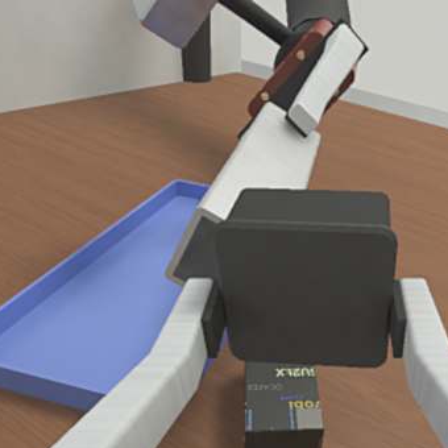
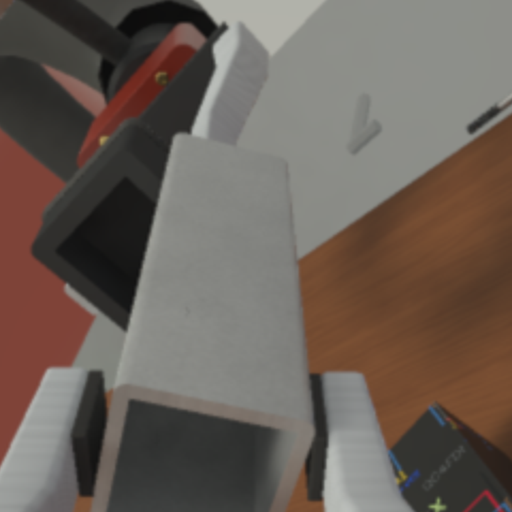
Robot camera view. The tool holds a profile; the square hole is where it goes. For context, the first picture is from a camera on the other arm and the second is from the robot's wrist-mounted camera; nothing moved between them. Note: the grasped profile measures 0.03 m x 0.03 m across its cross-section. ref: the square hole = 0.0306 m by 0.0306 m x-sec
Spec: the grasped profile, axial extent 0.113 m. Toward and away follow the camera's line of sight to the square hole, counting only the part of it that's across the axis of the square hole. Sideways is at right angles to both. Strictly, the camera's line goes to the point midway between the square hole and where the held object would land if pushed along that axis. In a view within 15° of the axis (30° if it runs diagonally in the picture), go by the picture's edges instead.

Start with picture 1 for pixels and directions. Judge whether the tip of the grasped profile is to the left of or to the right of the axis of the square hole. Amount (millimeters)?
25 mm left
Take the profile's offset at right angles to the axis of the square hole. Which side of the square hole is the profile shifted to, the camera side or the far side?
The far side, 16 mm.
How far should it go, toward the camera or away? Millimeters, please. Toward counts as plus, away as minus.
+16 mm
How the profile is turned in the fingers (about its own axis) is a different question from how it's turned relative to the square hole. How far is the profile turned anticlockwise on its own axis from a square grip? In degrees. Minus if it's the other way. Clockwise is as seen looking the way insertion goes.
-13.2
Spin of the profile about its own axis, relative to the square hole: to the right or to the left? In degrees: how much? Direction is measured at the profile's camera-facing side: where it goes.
31.5 deg right
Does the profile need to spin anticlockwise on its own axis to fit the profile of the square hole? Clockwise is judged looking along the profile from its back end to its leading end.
No
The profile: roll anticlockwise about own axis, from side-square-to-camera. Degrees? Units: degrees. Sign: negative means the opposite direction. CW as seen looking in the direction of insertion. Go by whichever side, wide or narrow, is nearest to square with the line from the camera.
3.8
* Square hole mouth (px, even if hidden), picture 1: (314, 256)
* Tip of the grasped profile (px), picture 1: (223, 266)
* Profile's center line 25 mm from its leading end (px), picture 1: (241, 228)
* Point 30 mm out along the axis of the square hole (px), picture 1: (323, 211)
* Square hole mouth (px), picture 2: (131, 252)
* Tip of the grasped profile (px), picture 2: (219, 200)
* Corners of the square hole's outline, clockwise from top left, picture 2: (125, 175), (208, 252), (136, 320), (54, 251)
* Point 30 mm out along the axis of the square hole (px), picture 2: (117, 303)
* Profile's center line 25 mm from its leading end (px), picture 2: (216, 240)
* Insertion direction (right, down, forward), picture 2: [0.02, -0.60, 0.80]
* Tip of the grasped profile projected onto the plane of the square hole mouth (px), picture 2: (219, 197)
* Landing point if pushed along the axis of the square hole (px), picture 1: (222, 270)
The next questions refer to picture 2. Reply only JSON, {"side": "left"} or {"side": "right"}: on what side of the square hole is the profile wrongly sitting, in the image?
{"side": "right"}
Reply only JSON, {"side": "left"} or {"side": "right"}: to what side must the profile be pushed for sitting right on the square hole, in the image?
{"side": "left"}
